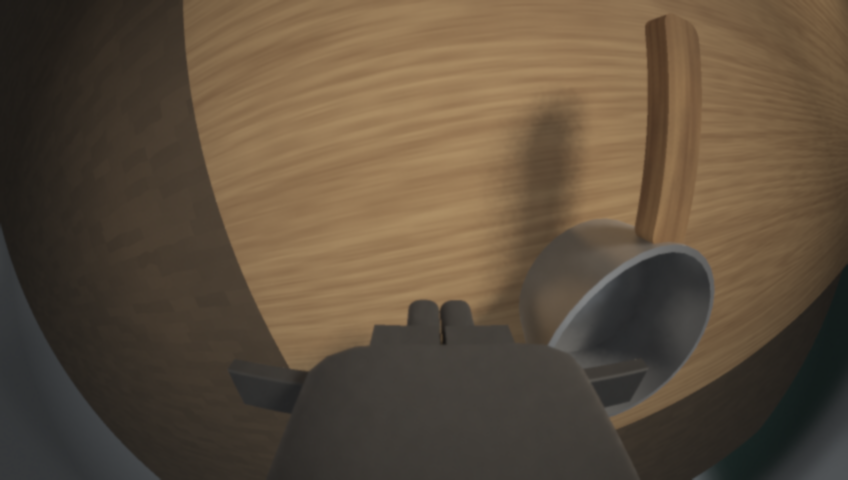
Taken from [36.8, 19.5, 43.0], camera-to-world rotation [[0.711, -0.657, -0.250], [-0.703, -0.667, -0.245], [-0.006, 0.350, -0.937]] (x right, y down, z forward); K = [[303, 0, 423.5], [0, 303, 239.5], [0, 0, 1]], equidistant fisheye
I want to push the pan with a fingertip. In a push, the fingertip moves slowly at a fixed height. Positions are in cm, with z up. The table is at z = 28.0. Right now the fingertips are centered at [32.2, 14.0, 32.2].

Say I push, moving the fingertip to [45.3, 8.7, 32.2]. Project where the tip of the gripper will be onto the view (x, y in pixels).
[698, 196]

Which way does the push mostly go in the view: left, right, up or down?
right

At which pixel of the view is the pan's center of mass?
[610, 302]

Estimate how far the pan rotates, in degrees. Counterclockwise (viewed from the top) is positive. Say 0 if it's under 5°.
-30

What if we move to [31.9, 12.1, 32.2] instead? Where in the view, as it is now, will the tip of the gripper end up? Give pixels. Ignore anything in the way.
[464, 335]

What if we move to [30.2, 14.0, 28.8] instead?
[410, 294]
